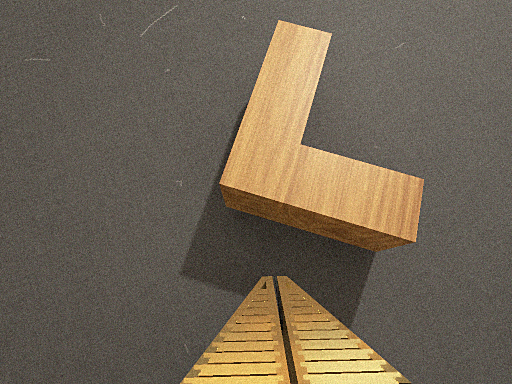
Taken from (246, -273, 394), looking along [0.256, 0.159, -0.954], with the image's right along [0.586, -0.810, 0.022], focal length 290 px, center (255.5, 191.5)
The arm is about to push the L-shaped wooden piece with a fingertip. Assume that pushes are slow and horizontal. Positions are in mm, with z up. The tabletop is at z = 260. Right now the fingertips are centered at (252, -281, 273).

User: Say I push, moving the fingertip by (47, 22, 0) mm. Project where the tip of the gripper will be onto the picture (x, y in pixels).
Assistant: (294, 165)

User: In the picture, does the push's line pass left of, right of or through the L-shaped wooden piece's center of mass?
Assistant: Through it

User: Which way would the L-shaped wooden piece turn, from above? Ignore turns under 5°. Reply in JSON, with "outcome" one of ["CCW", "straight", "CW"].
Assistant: {"outcome": "straight"}
